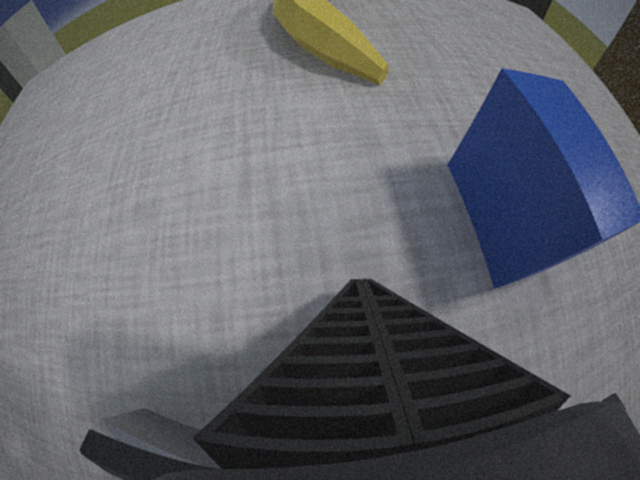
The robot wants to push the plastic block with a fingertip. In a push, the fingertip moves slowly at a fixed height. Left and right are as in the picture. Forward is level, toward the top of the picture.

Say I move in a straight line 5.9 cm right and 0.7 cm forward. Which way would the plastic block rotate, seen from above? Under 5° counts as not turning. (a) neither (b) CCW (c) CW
b

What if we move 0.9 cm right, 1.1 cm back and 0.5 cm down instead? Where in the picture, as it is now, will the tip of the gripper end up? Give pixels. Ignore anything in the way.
(388, 335)

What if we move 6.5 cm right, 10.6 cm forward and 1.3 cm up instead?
(475, 58)
